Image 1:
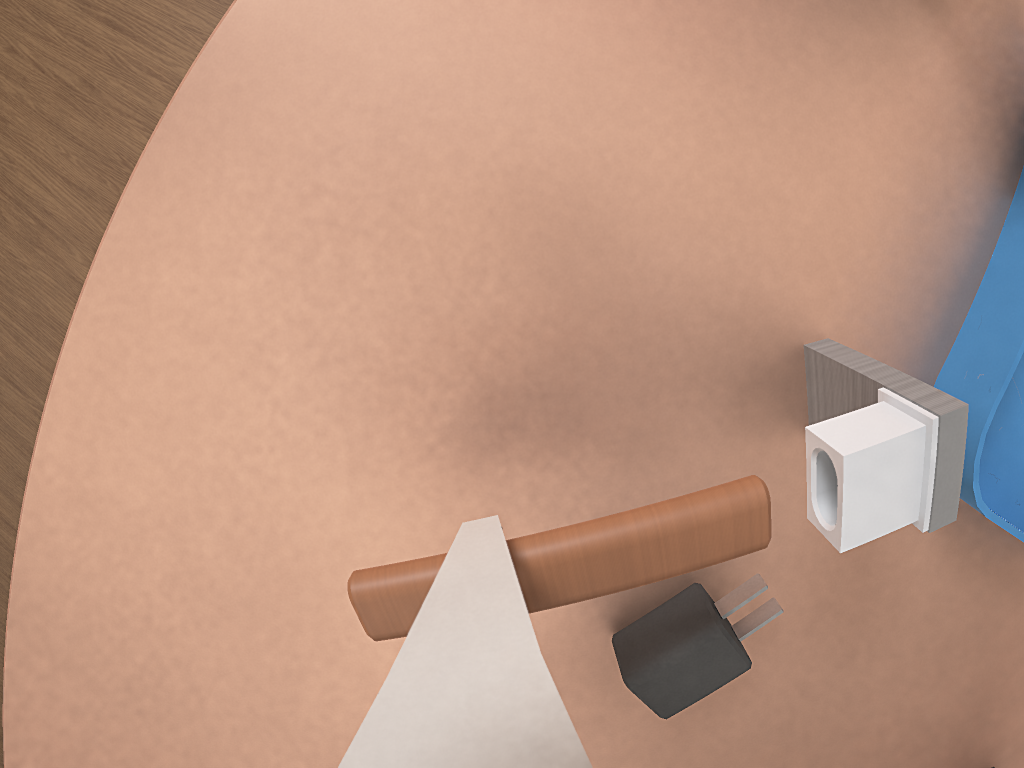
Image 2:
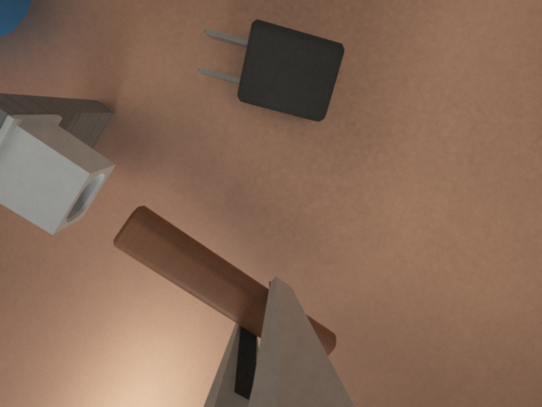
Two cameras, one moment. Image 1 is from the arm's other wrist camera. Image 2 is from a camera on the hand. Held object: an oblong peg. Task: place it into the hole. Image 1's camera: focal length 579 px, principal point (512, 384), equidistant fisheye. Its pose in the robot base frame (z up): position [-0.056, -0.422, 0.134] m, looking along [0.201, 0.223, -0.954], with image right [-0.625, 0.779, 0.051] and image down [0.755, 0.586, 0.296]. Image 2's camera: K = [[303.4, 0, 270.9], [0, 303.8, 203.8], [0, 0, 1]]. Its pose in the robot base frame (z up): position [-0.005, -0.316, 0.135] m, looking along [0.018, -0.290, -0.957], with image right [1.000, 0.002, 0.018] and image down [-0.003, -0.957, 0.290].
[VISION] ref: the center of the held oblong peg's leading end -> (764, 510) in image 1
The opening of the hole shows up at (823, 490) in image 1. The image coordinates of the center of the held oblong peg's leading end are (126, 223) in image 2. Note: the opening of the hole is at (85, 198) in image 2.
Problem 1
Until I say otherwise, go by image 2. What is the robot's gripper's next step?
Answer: It's lined up and straight, so slide it straight in.
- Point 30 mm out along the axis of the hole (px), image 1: (683, 535)
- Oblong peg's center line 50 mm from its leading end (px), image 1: (507, 579)
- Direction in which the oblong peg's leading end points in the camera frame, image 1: [0.97, -0.24, -0.02]
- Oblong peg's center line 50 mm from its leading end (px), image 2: (258, 309)
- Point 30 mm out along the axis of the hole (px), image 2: (173, 253)
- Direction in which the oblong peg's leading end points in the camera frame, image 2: [-0.79, -0.58, -0.19]
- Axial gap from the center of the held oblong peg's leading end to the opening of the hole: 13.4 mm
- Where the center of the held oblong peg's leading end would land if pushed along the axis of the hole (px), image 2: (86, 197)
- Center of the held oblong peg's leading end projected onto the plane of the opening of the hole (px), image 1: (823, 490)

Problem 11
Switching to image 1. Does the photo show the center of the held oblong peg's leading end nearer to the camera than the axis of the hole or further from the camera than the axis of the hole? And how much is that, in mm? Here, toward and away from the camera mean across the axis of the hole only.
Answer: Further, 0.1 mm

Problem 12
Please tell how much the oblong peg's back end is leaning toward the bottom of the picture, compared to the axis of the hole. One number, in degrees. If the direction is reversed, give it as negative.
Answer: 0

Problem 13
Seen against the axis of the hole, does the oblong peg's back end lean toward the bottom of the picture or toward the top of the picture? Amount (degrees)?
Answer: 0°
